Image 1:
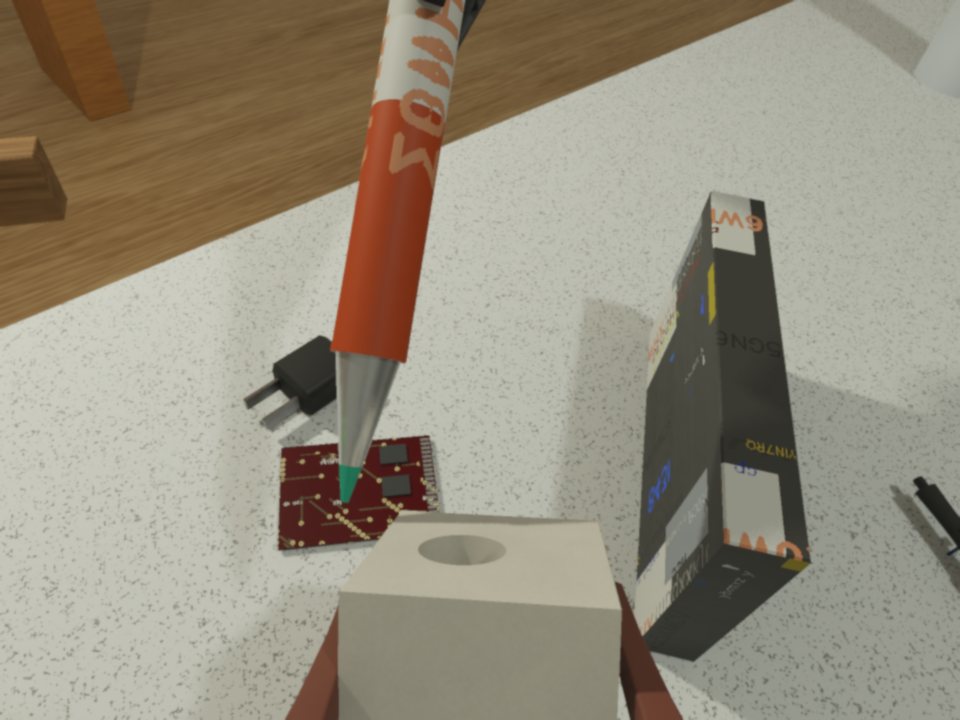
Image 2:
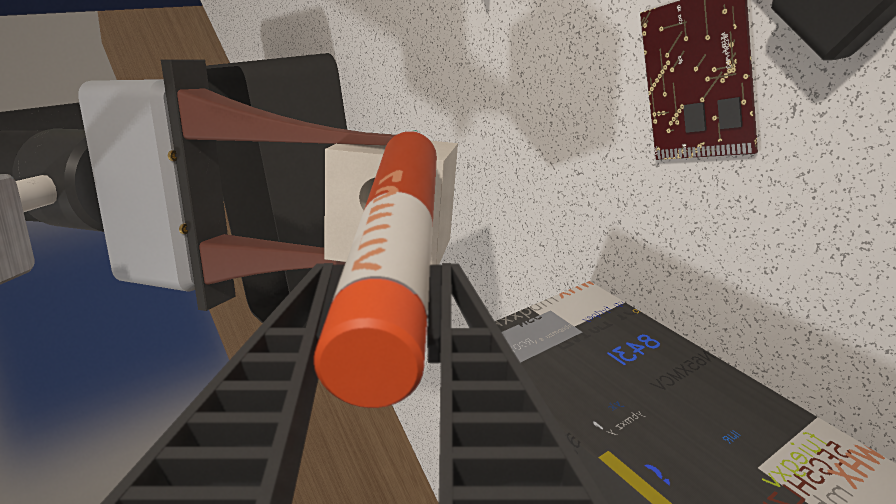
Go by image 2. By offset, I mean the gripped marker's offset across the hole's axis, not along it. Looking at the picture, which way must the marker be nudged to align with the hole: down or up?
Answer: Down

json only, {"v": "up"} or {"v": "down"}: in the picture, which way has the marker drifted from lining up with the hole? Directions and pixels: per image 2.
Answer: {"v": "up"}

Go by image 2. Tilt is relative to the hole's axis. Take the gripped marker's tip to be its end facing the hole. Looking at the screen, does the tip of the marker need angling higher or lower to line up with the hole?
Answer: Lower

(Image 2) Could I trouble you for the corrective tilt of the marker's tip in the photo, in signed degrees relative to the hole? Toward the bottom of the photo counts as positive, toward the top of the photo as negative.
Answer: +7°

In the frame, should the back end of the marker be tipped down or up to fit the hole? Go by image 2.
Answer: up

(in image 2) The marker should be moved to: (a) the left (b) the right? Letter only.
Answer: a

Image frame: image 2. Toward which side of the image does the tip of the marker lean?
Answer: Left
